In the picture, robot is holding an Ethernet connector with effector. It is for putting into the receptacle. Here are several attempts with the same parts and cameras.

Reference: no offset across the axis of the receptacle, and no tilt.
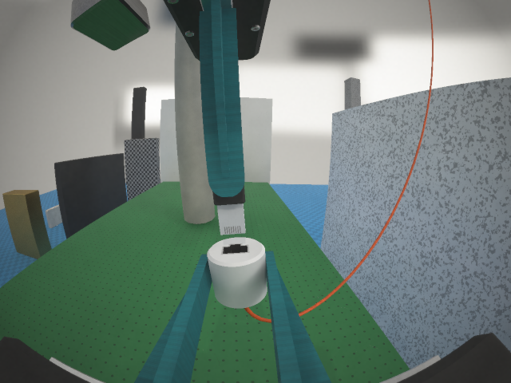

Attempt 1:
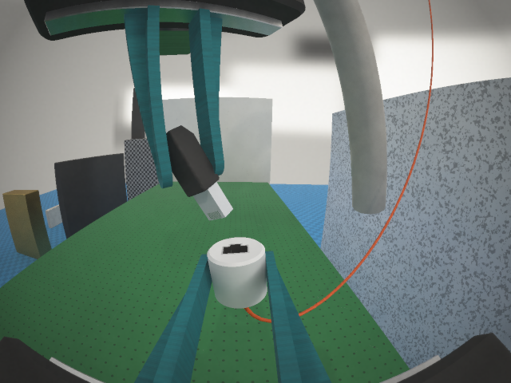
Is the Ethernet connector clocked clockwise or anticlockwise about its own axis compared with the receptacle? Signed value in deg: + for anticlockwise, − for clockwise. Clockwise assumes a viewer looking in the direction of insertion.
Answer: -35
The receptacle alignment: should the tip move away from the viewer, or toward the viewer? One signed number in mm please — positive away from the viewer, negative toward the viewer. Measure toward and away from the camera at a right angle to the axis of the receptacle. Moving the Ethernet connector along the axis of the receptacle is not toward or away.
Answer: -0.9
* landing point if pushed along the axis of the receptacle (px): (225, 249)

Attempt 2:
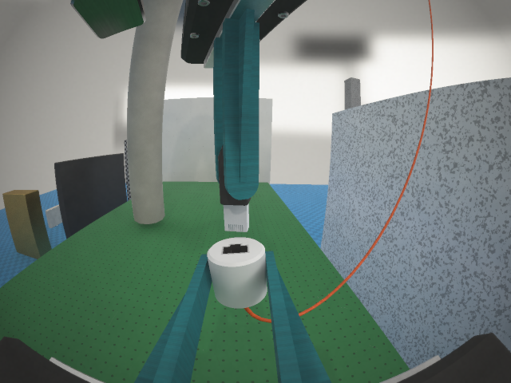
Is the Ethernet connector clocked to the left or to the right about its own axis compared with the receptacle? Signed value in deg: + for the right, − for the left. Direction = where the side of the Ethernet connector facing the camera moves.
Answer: -11
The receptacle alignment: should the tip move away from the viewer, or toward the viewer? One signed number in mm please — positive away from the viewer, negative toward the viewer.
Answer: -9.6
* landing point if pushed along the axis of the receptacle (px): (238, 240)

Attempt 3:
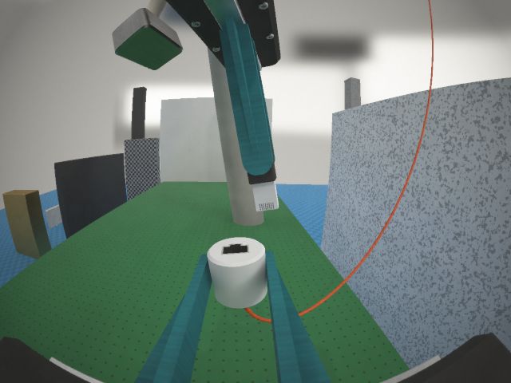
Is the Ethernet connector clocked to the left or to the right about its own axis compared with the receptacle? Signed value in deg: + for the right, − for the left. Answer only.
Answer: -12
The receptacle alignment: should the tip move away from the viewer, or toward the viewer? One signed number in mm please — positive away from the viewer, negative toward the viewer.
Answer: -16.0
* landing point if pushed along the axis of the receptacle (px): (269, 233)

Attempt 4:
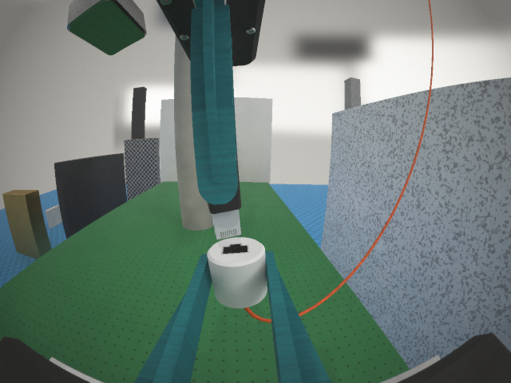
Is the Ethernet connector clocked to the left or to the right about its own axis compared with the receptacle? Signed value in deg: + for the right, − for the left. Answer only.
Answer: 14
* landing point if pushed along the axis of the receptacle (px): (229, 250)

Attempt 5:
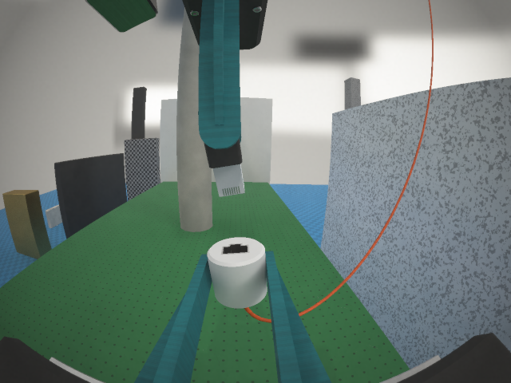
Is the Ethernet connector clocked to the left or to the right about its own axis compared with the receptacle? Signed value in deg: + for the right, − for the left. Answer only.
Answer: 0
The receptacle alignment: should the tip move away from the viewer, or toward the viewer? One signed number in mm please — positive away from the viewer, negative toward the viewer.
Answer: -1.8
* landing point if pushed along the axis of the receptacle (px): (237, 247)

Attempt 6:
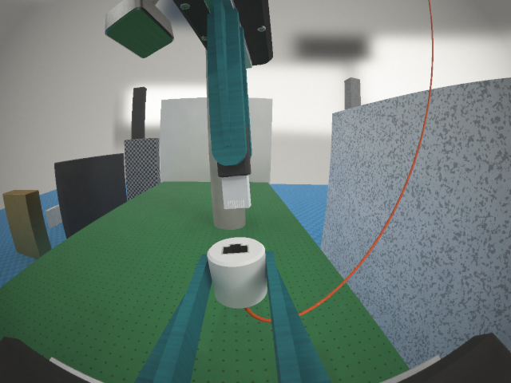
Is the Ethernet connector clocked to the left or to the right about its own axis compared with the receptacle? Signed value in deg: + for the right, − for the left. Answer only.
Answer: -10
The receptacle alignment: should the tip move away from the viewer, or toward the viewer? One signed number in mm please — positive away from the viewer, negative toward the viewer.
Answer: -2.3
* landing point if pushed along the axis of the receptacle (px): (241, 246)

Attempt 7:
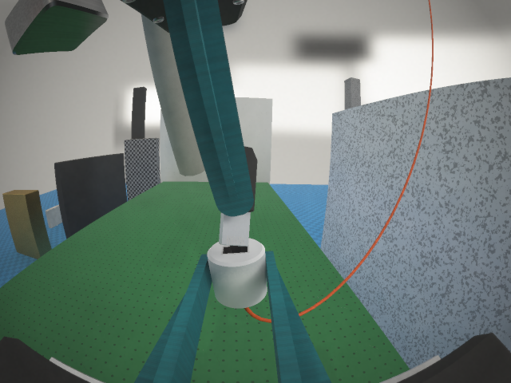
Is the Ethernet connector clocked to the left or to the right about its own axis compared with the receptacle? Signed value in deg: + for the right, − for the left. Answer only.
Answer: 17
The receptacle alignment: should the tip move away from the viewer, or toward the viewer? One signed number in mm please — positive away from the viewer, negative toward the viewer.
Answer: 10.2
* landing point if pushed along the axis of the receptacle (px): (235, 260)
